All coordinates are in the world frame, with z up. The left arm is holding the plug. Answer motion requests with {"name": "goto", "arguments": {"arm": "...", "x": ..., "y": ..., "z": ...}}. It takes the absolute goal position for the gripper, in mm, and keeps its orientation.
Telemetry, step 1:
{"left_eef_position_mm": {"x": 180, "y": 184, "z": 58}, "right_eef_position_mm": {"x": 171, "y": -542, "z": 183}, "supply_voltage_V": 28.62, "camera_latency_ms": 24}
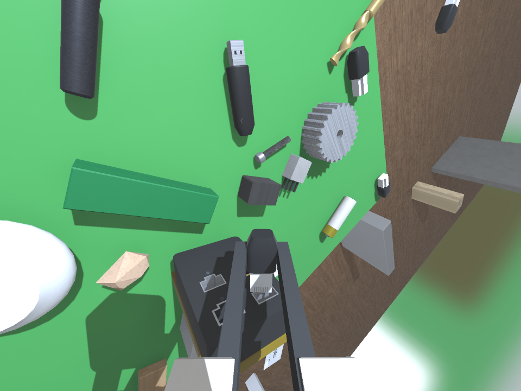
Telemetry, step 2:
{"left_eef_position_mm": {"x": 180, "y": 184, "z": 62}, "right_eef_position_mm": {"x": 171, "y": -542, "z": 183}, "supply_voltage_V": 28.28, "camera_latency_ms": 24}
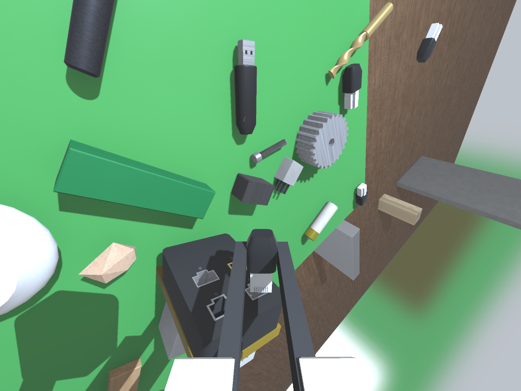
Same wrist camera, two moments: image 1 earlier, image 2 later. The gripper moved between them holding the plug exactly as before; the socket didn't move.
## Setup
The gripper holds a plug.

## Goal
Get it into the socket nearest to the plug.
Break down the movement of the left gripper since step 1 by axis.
{"x": 0, "y": 0, "z": 4}
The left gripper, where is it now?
{"x": 180, "y": 184, "z": 62}
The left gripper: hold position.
{"name": "goto", "arguments": {"arm": "left", "x": 180, "y": 184, "z": 62}}
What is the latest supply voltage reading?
28.28 V
